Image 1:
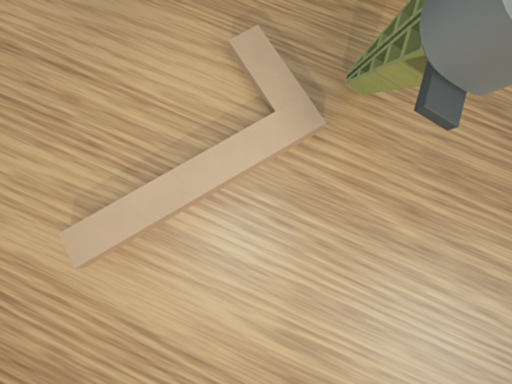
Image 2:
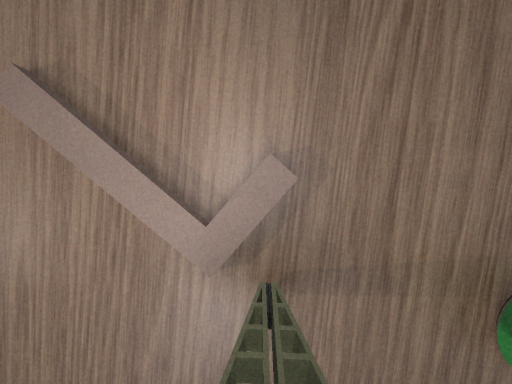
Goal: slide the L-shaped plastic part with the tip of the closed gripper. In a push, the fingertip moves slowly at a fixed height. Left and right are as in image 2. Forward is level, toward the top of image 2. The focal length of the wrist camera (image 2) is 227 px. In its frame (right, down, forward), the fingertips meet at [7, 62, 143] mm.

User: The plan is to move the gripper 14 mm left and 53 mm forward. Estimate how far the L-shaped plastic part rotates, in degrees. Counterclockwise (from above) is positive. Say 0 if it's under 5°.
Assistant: 10
